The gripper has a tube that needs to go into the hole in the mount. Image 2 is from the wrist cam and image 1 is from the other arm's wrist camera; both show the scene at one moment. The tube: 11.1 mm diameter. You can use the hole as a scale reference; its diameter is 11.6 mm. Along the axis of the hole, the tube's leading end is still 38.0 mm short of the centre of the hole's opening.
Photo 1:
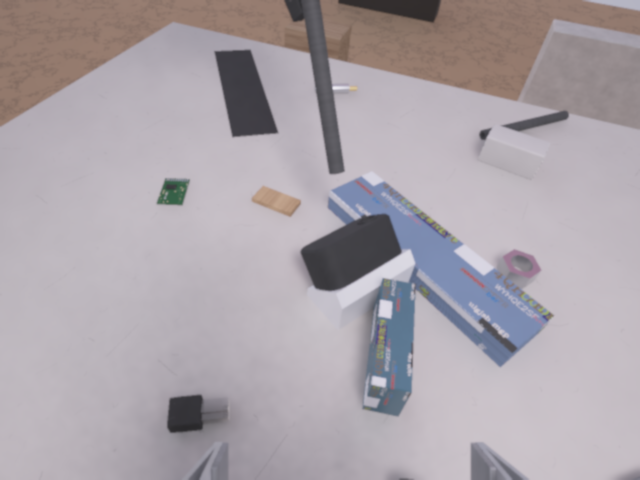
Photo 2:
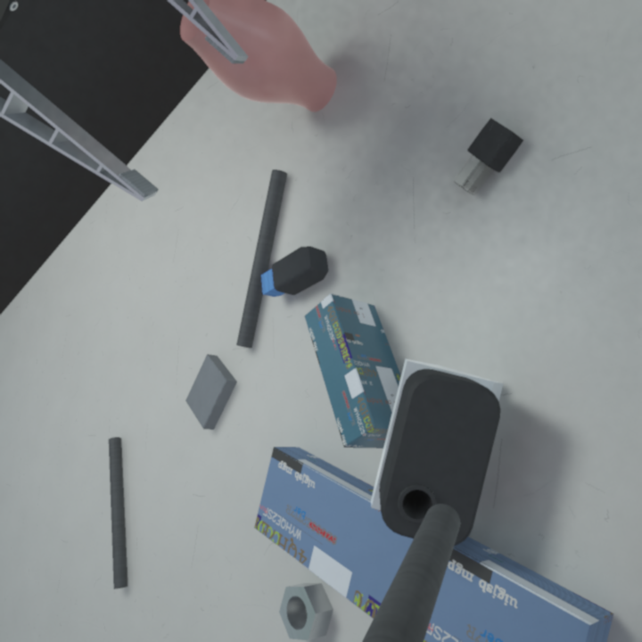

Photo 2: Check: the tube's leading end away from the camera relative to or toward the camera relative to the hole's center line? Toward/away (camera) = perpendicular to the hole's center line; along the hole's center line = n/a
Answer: Toward
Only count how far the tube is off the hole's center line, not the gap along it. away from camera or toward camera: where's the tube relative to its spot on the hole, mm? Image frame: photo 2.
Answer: toward camera, 5 mm
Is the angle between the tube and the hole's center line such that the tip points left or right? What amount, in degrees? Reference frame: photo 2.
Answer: Right, 14.8 degrees
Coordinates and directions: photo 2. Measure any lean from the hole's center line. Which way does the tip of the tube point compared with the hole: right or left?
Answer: Right
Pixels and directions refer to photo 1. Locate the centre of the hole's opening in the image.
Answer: (366, 218)
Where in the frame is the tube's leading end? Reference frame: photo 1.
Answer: (336, 172)
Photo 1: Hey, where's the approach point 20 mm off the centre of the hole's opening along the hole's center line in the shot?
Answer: (357, 192)
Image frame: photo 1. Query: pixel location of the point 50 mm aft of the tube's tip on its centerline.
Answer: (325, 96)
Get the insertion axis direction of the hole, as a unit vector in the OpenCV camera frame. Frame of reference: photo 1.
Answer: [0.36, 0.91, 0.19]
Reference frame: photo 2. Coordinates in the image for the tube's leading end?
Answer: (442, 520)
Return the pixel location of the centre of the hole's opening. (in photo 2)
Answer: (417, 504)
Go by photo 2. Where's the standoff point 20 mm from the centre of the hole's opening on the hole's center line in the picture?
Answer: (422, 522)
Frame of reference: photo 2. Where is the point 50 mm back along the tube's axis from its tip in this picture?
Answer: (414, 591)
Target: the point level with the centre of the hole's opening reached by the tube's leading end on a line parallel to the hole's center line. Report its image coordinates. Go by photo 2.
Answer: (429, 487)
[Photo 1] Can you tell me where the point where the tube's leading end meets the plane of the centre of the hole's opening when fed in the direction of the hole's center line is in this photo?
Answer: (356, 223)
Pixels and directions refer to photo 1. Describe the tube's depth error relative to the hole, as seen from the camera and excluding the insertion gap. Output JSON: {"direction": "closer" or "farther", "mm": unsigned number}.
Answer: {"direction": "closer", "mm": 2}
